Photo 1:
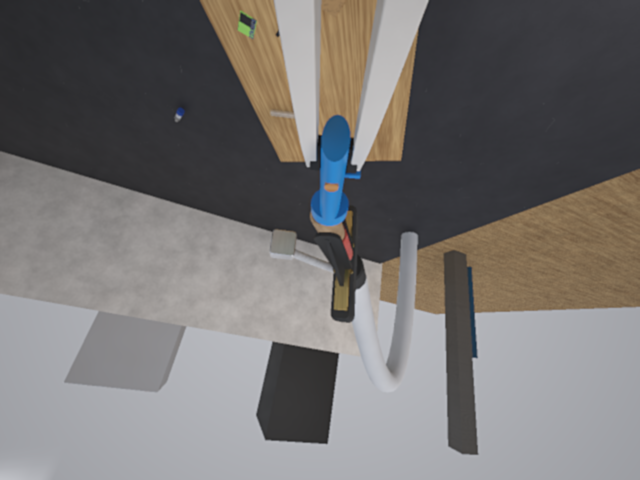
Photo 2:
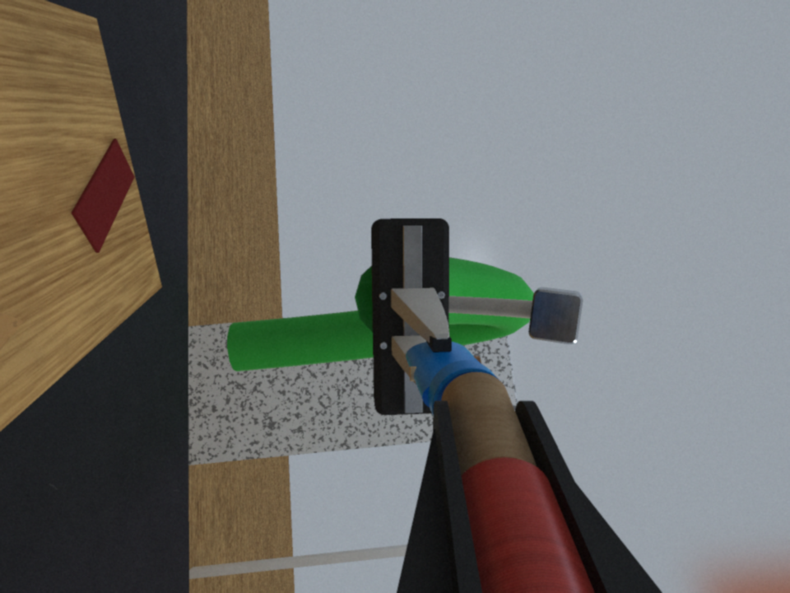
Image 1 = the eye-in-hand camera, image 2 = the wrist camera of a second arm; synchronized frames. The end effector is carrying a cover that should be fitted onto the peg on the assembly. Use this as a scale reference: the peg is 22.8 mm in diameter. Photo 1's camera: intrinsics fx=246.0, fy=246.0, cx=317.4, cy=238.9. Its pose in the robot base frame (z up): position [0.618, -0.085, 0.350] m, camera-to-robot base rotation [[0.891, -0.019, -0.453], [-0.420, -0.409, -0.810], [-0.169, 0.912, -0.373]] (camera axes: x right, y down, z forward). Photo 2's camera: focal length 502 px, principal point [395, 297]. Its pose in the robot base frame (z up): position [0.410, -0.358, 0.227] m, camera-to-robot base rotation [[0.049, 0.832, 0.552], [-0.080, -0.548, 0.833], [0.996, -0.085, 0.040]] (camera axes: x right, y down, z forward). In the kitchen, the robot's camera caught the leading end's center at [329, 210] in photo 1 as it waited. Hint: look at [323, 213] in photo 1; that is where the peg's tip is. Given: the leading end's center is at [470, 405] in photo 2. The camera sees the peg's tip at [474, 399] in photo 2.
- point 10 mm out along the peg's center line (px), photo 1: [320, 207]
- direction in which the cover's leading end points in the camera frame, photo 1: [-0.01, 0.40, 0.91]
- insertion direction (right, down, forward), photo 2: [0.00, 0.35, -0.94]
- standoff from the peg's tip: 4 mm
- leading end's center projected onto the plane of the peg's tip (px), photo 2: [472, 412]
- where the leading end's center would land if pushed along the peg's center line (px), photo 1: [330, 212]
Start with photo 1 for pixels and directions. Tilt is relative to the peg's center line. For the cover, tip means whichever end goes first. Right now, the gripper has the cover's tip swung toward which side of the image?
Left
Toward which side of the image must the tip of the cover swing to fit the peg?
Right
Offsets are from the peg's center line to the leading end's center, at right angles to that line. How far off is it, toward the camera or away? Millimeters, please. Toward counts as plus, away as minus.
+2 mm
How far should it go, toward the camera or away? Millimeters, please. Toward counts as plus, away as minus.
-2 mm
